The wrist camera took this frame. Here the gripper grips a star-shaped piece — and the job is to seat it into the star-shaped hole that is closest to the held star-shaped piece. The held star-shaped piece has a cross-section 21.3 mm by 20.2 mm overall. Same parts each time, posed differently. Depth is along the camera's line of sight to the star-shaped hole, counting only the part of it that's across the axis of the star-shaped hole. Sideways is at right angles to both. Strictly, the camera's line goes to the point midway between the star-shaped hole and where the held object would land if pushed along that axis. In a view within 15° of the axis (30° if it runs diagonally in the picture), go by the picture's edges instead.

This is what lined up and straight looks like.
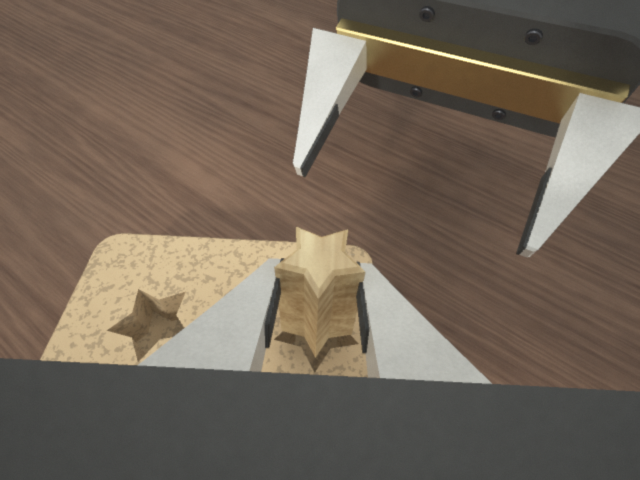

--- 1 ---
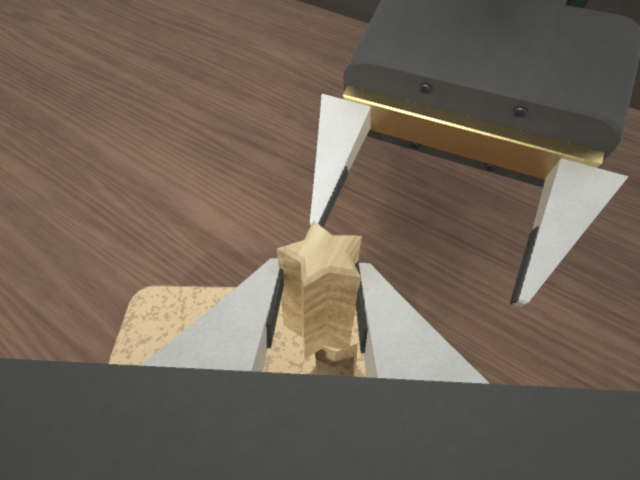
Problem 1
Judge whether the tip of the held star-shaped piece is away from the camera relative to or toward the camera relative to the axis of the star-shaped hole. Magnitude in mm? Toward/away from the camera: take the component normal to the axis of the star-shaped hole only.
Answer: away, 2.4 mm
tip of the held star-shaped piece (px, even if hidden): (319, 330)
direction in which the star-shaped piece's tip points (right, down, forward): [-0.02, 0.69, 0.73]
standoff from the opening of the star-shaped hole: 28.3 mm

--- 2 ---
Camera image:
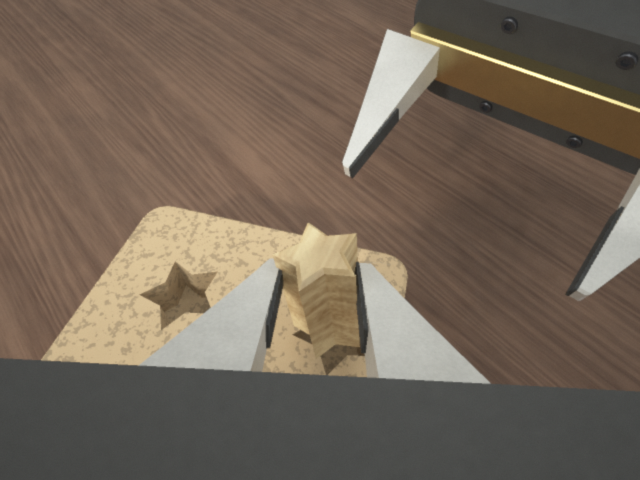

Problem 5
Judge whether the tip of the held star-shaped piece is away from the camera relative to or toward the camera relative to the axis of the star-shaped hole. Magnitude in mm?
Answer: away, 0.1 mm
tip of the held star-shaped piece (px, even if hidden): (330, 328)
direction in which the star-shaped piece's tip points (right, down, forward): [0.10, 0.66, 0.74]
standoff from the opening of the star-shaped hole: 2.3 mm

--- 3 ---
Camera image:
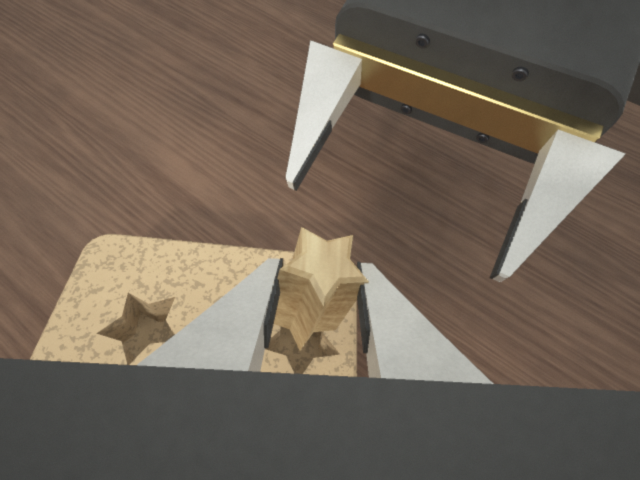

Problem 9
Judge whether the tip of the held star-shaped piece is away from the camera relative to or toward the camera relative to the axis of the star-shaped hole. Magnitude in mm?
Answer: away, 2.3 mm
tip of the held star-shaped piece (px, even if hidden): (302, 316)
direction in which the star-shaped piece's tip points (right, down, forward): [-0.19, 0.52, 0.83]
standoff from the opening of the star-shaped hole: 12.3 mm

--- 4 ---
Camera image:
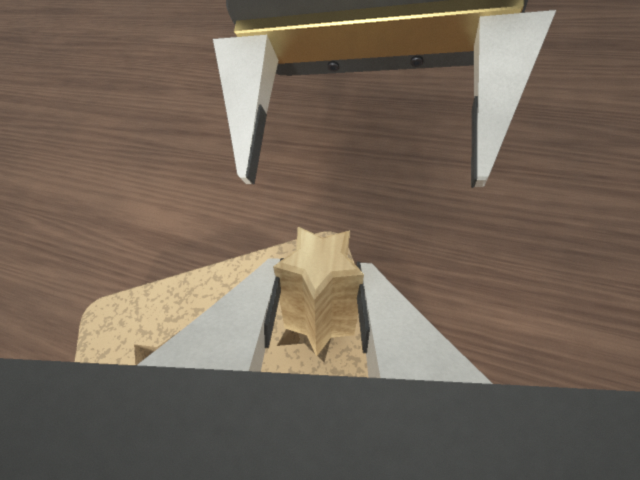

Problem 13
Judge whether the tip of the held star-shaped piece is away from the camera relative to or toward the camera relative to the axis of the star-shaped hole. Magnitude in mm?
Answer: toward, 3.1 mm
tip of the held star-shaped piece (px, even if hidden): (320, 322)
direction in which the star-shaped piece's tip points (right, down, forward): [0.01, 0.60, 0.80]
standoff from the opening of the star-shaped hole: 4.0 mm

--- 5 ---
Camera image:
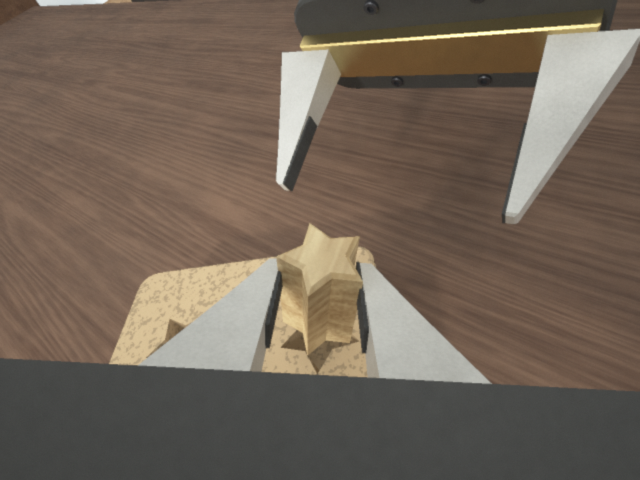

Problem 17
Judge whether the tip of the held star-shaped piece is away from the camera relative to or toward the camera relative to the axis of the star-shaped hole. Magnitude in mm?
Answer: toward, 2.3 mm
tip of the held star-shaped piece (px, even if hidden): (319, 323)
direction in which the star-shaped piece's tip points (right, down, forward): [-0.03, 0.61, 0.79]
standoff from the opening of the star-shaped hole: 8.0 mm

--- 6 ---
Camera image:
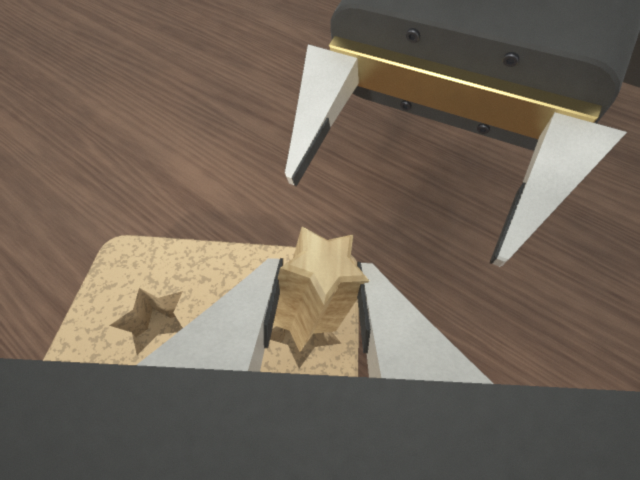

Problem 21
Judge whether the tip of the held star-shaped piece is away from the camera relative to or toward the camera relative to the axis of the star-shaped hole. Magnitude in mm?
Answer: toward, 2.2 mm
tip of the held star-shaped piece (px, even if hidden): (302, 317)
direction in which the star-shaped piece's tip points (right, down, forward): [-0.20, 0.54, 0.82]
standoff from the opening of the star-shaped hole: 12.5 mm

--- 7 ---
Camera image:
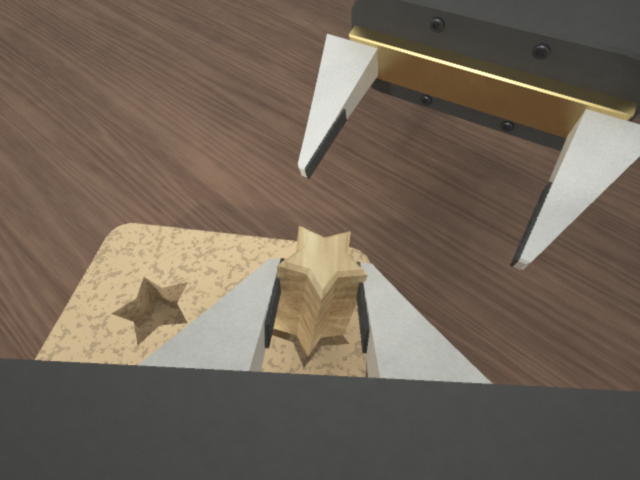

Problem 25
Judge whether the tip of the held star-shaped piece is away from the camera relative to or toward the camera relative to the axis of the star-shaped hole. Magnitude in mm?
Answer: toward, 2.0 mm
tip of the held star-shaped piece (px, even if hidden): (309, 322)
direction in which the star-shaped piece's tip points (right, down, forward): [-0.11, 0.60, 0.79]
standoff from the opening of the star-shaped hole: 6.8 mm
